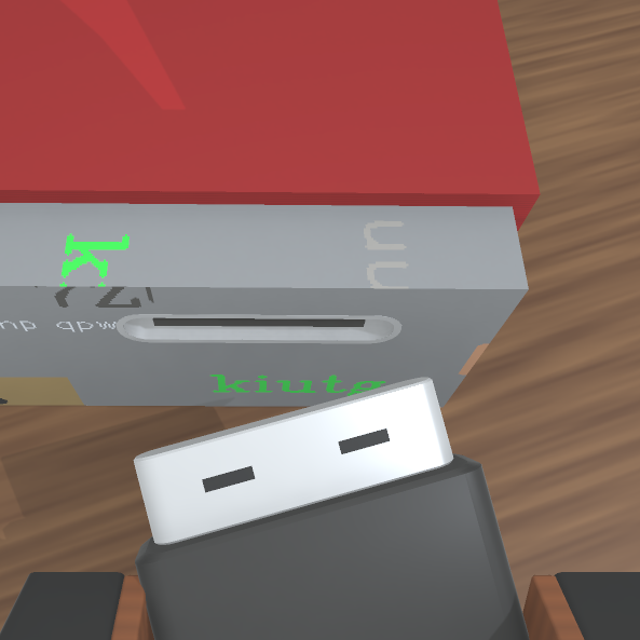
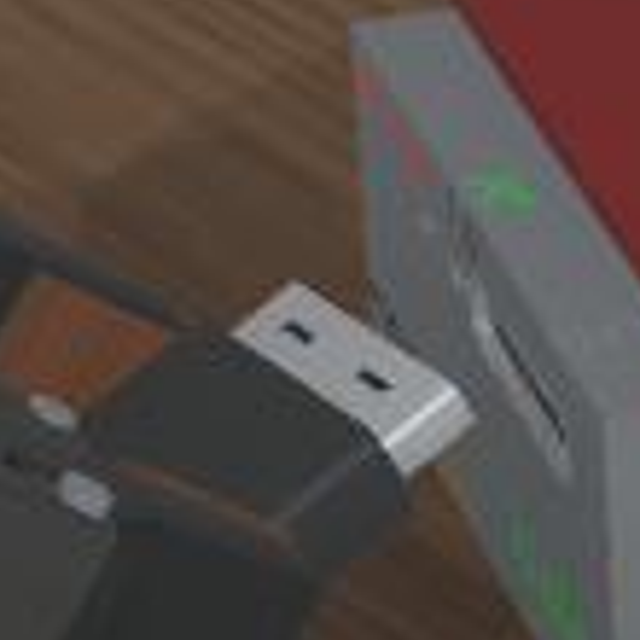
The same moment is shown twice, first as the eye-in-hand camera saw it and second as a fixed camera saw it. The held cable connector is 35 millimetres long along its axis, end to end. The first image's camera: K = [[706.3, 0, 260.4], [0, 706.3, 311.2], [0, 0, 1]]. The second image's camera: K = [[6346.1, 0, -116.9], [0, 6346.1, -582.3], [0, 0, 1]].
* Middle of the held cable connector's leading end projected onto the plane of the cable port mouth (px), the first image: (281, 303)
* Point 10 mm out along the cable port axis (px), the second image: (416, 397)
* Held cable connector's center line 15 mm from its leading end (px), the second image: (259, 450)
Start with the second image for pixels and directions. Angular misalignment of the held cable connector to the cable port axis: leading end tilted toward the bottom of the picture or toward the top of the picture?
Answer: Up
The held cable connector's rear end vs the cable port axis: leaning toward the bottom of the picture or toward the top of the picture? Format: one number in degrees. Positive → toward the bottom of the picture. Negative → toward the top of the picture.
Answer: 29
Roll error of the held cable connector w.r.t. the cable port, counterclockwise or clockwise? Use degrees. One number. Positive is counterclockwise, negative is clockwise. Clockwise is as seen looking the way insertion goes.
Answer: 1
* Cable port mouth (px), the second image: (519, 379)
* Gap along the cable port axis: 13.4 mm
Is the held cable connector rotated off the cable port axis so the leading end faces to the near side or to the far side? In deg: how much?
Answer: 3 degrees to the far side
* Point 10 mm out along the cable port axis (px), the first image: (259, 407)
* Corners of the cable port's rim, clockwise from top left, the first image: (121, 317), (396, 319), (388, 340), (129, 339)
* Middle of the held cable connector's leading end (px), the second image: (383, 349)
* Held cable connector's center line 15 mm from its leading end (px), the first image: (320, 556)
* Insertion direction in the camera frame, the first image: [0.00, -0.89, 0.46]
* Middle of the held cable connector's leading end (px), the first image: (283, 416)
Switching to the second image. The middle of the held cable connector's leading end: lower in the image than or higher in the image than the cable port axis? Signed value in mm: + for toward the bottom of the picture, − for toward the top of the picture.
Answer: -4.8
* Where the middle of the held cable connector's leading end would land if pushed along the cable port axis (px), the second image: (522, 326)
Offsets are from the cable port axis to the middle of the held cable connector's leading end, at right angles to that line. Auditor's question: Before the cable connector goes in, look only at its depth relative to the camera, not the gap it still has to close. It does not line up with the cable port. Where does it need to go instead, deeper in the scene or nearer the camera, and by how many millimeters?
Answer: Deeper in the scene, 5.4 mm
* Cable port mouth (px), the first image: (259, 329)
